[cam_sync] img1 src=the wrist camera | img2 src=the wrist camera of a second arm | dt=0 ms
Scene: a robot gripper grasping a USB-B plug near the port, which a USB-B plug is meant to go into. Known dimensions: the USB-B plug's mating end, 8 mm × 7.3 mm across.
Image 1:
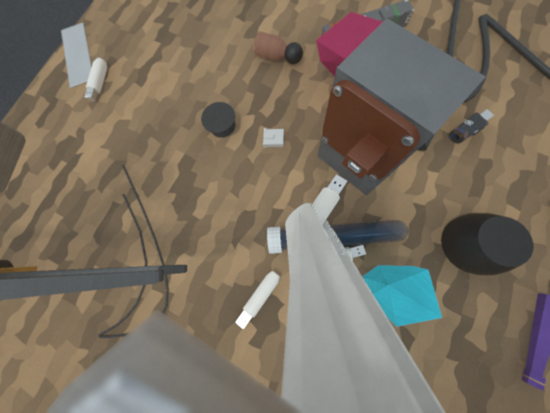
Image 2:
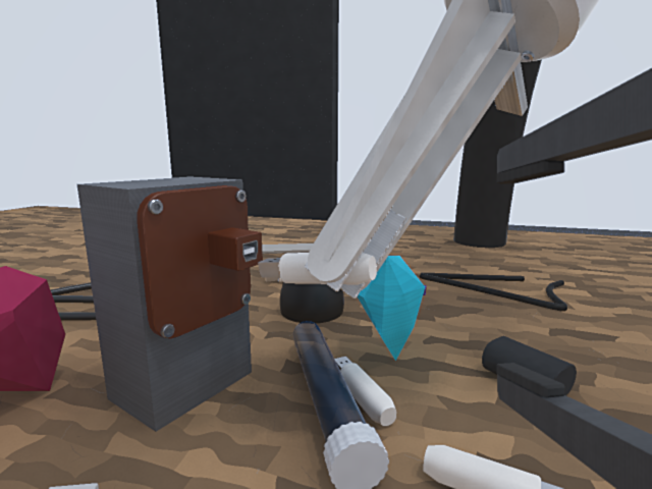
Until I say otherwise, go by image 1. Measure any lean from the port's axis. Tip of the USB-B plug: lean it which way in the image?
Right

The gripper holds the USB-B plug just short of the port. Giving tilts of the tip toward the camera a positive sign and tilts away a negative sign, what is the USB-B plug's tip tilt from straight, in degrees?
-8°

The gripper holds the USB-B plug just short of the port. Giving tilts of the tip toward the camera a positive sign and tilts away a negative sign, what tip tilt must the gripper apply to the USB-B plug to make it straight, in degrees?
+8°

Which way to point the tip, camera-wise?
Toward the camera.

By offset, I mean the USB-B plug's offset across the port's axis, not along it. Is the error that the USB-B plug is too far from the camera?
Yes

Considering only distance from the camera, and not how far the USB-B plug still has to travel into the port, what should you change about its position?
Move it closer to the camera
